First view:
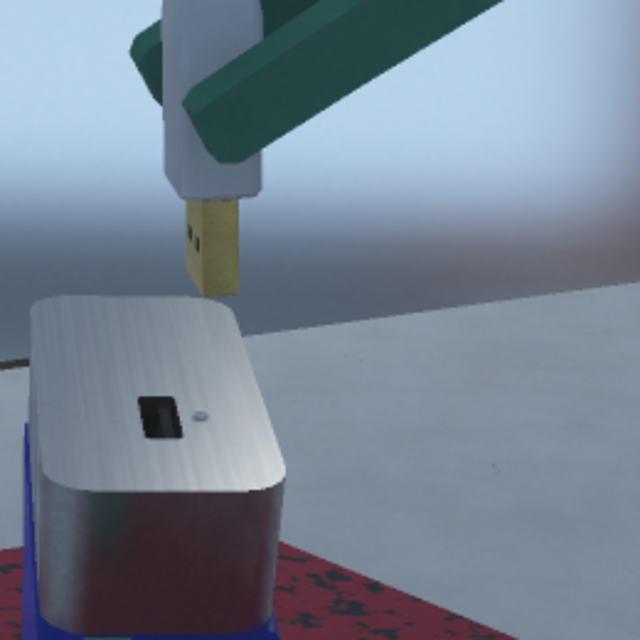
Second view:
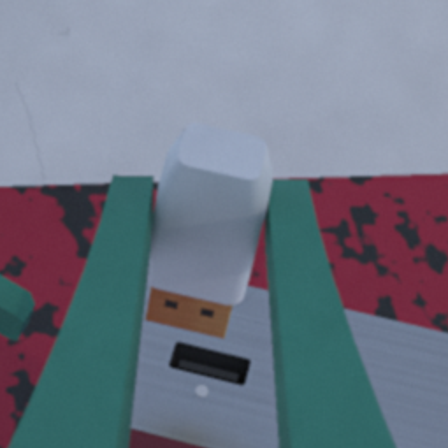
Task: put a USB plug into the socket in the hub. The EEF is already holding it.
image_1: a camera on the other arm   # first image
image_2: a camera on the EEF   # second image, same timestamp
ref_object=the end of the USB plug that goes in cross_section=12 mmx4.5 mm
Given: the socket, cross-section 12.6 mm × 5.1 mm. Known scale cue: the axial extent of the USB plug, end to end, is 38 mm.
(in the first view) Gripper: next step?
Tilt the USB plug's tail end 4.1° to the right and 3.9° nearer to the camera, pivoting on its tip. Turn it 3.5° clockwise, as seen from its tail end. Shift the USB plug 5.5 mm to the left and 2.3 mm further from the camera. Then push it straight in.
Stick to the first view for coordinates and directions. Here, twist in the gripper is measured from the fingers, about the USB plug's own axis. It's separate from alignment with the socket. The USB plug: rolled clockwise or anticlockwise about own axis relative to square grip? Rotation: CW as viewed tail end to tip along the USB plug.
Clockwise
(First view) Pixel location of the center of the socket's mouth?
x=160, y=417
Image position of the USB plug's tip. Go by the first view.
x=211, y=282
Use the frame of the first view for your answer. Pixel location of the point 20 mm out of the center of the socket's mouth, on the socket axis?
x=168, y=273
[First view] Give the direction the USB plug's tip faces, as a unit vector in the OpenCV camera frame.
[0.02, 0.88, 0.48]
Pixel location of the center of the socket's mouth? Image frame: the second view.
x=209, y=363
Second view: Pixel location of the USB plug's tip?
x=187, y=318
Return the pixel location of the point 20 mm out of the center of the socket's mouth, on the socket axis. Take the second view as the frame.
x=215, y=295
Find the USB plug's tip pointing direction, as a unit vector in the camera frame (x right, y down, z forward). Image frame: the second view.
[-0.08, 0.65, 0.75]
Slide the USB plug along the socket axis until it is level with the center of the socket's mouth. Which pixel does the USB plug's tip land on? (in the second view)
x=183, y=386
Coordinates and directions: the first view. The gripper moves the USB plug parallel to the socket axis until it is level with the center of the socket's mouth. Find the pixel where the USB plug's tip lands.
x=201, y=427
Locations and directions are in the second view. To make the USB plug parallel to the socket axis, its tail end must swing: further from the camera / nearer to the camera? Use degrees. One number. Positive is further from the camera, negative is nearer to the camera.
-2.6
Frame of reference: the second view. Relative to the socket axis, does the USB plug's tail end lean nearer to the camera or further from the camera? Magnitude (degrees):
Further, 2.6°
